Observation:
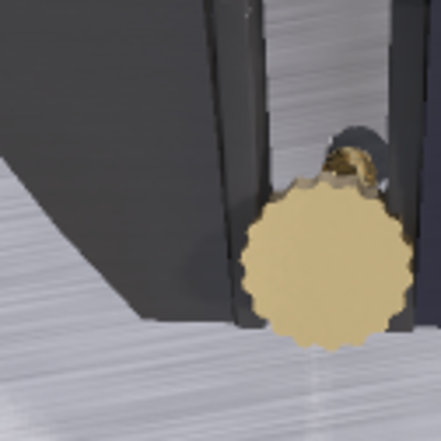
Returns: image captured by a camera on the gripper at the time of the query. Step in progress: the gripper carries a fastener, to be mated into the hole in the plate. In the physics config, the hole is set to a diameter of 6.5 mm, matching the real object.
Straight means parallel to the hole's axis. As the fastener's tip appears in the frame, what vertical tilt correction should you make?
Tip tilted down
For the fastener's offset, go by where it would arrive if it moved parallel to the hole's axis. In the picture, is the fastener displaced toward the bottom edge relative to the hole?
Yes
